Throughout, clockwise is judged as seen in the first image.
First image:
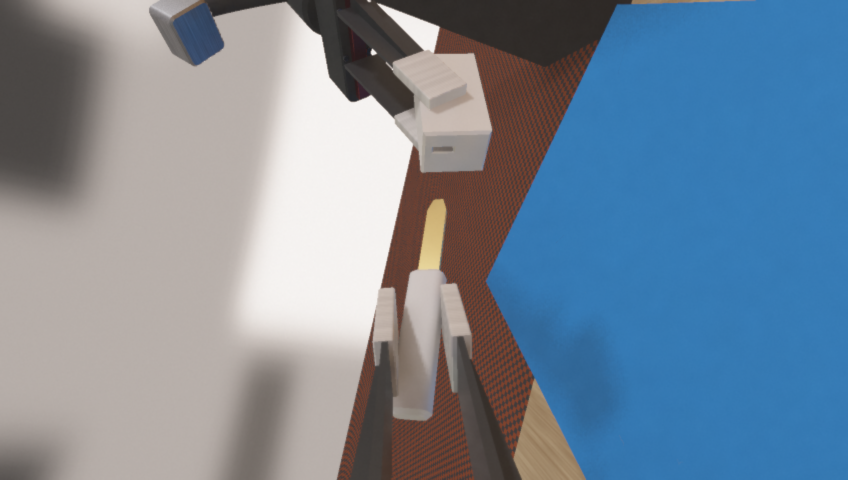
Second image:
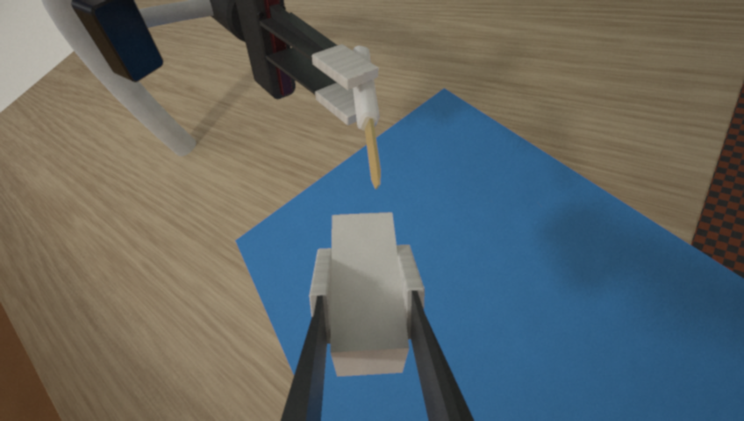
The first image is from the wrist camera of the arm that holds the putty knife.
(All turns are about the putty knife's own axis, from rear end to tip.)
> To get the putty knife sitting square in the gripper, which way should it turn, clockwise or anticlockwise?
clockwise
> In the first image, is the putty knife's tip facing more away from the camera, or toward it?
away
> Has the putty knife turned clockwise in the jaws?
no
